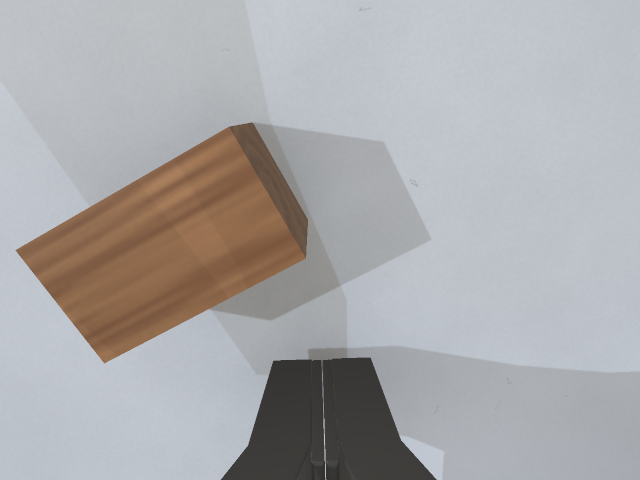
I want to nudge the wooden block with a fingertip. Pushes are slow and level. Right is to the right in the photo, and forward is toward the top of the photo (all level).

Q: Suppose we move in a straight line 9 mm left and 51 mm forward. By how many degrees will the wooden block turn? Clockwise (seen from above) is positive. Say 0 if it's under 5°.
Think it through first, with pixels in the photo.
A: The push goes from (323, 396) to (280, 184).
In the photo, it goes mostly up.
The center of mass is at (184, 232). Projected to the push's height, it's at (192, 225).
The push's line passes right of the center of mass.
Pushing up, right of the center of mass, turns it counterclockwise.
Answer: -49
